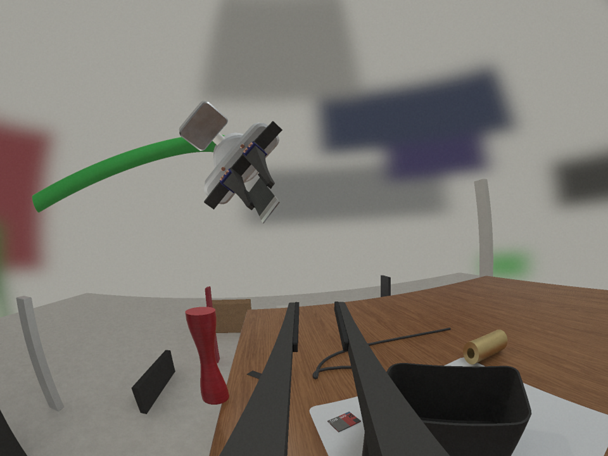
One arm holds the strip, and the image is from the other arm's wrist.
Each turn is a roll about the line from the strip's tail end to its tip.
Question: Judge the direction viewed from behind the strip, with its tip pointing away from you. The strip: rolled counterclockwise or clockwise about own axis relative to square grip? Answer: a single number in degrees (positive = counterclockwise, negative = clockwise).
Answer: -4
